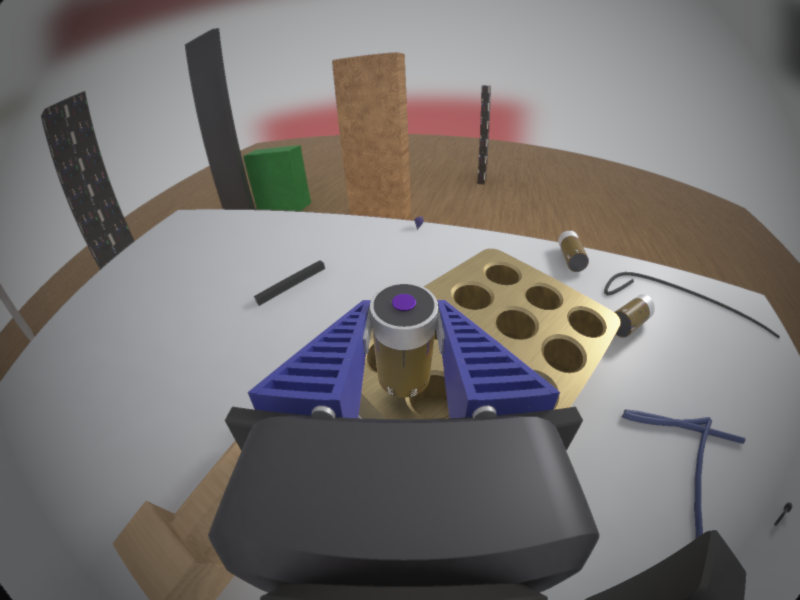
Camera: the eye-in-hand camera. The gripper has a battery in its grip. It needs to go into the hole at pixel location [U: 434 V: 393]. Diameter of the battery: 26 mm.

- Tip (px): (403, 375)
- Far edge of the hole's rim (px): (433, 373)
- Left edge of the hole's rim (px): (408, 394)
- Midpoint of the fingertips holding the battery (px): (403, 306)
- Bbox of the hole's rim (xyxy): [408, 373, 460, 416]
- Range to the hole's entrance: 16.5 cm
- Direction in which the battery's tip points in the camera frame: [0.00, 0.74, 0.67]
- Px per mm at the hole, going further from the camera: 1.6
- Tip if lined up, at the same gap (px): (435, 381)
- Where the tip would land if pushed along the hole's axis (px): (404, 388)
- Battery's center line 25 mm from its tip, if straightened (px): (401, 343)
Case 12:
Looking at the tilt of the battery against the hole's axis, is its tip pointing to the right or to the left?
Left
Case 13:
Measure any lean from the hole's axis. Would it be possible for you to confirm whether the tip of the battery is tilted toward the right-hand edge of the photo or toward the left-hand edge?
It is tilted toward the left-hand edge.
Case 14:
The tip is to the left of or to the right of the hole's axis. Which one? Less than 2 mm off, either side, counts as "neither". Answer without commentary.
Left
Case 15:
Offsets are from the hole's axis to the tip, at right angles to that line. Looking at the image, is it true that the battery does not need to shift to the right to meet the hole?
No
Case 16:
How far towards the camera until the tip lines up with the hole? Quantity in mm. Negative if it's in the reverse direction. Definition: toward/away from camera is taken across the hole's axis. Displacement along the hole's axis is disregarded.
3.7
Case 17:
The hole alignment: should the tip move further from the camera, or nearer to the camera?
Nearer
